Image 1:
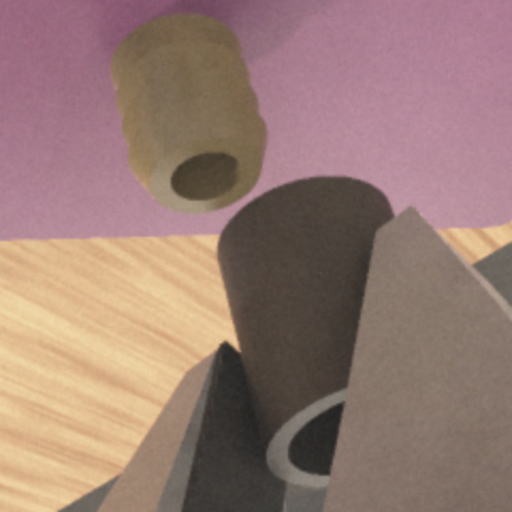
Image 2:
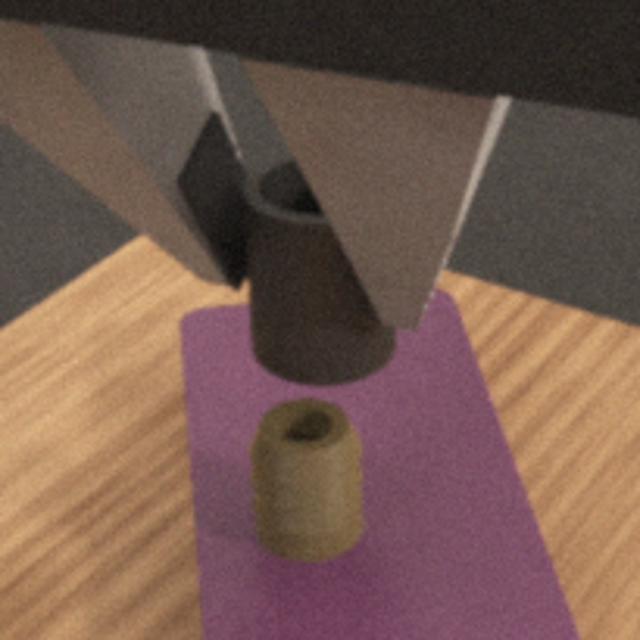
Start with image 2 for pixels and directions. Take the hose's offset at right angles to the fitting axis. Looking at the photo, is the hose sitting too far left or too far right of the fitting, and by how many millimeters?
Too far right, 3.3 mm
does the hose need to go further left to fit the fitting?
yes
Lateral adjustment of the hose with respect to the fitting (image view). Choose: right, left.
Left
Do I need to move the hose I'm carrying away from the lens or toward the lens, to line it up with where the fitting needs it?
I need to move it toward the lens.
